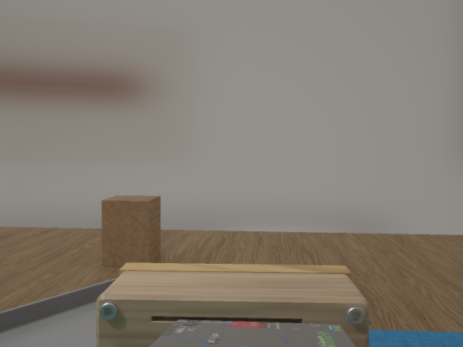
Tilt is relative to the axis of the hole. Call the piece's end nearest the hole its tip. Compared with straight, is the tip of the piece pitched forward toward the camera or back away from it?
The tip is pitched back away from the camera.
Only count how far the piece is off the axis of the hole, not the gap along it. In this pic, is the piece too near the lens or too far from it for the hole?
Too near
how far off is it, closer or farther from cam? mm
closer, 4 mm
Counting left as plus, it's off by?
-11 mm
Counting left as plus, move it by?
11 mm
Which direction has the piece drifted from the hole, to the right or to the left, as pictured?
It has drifted to the right.
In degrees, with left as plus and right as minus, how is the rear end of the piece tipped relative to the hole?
+3.1°
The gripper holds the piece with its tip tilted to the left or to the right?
The tip is tilted to the right.
